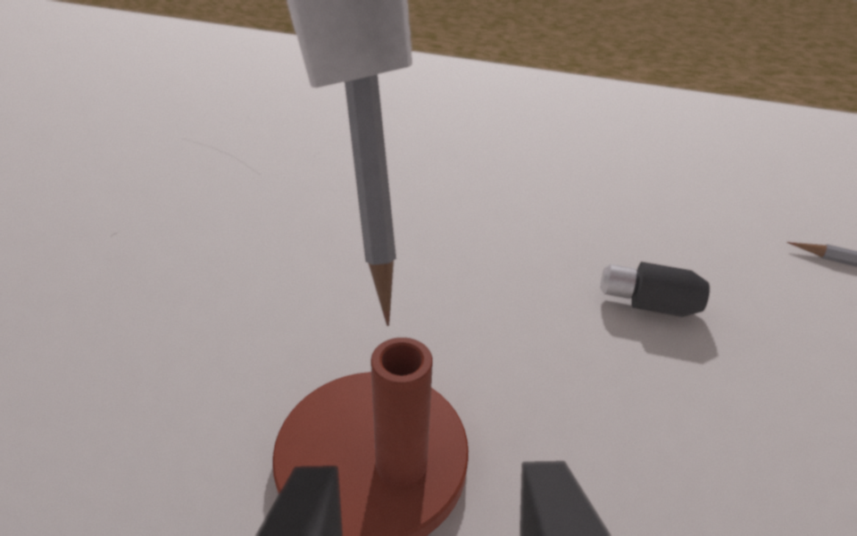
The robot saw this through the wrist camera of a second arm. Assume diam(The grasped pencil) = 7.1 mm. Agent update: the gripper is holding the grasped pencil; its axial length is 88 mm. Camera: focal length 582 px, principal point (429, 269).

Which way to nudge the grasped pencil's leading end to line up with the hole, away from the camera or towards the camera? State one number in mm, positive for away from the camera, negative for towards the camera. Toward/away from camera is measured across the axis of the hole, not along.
1.6
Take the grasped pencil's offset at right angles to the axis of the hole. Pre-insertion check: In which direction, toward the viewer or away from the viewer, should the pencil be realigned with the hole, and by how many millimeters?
Away from the viewer, 1.6 mm
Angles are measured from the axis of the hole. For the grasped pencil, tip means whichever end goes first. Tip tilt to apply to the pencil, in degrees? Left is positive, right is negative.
+5°
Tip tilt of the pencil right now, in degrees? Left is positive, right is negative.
-5°
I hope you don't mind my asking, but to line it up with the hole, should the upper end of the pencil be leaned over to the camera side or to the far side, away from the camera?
Camera side
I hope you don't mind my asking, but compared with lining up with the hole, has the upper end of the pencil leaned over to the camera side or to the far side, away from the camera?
Far side
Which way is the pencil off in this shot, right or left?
It's off to the left.
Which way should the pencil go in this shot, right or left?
It should go right.
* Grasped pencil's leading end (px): (388, 325)
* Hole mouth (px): (401, 358)
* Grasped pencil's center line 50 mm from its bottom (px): (363, 103)
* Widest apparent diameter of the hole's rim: 40 px
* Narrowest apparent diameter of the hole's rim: 30 px
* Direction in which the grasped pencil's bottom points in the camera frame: [0.08, 0.96, 0.28]
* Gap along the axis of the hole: 13.3 mm
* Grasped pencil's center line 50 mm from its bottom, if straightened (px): (384, 127)
